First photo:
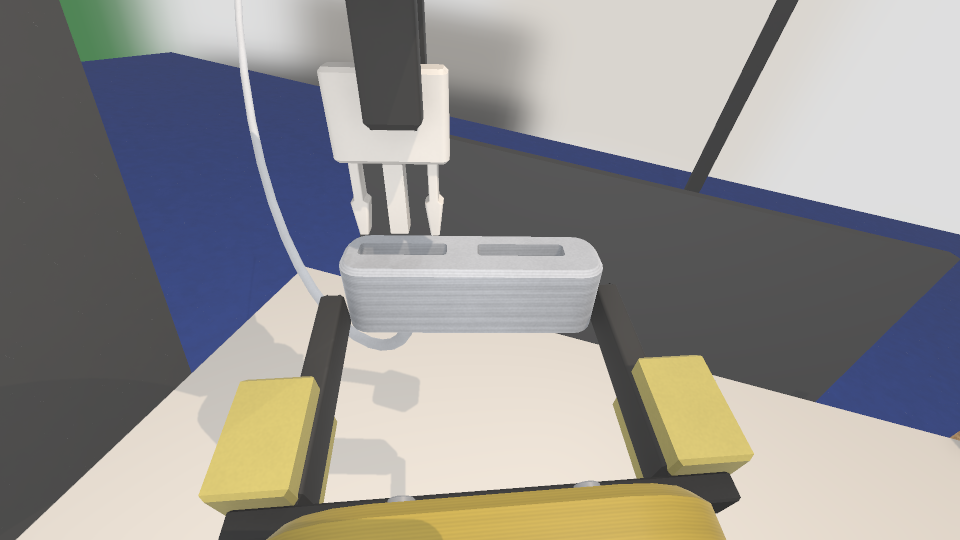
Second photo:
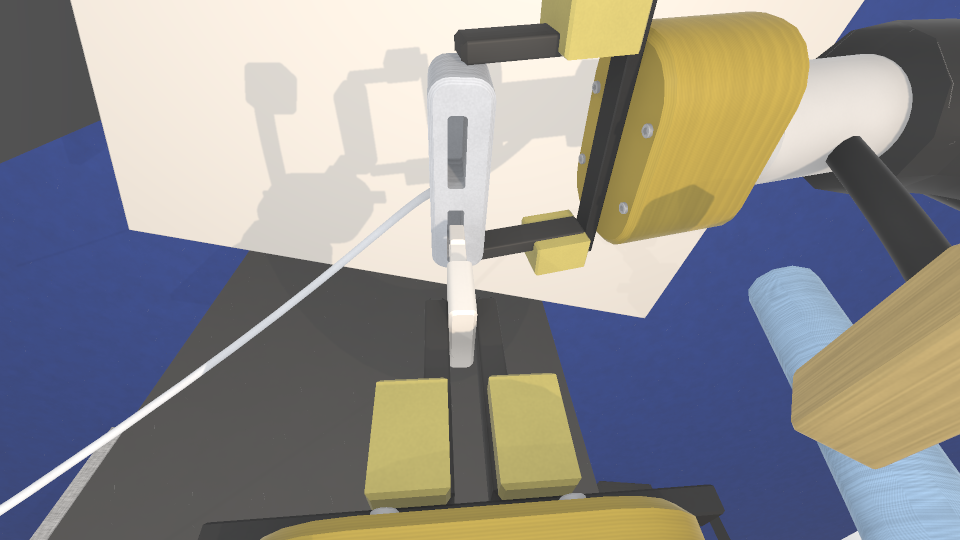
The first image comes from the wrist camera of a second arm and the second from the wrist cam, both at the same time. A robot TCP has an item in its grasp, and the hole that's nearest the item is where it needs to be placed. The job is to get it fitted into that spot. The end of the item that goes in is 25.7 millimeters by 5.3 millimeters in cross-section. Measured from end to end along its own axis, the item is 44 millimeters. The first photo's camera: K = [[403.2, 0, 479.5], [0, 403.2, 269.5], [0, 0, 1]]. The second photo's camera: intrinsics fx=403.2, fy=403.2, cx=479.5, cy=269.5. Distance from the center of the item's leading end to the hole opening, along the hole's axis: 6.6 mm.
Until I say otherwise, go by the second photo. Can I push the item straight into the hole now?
Yes. It's lined up and straight, so push it straight in.
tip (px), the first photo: [401, 230]
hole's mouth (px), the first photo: [403, 248]
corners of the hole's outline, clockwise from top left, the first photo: [361, 242], [447, 243], [446, 255], [356, 254]
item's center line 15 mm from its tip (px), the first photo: [396, 183]
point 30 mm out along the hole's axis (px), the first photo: [392, 152]
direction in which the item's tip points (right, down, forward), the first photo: [-0.02, 0.81, 0.59]
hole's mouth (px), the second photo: [455, 237]
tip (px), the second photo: [455, 248]
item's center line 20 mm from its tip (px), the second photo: [458, 286]
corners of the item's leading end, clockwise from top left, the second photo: [449, 225], [463, 225], [461, 269], [448, 269]
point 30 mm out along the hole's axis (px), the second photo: [458, 293]
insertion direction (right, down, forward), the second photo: [-0.08, -0.70, 0.71]
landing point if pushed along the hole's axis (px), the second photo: [455, 237]
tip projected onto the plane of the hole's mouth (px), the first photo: [403, 248]
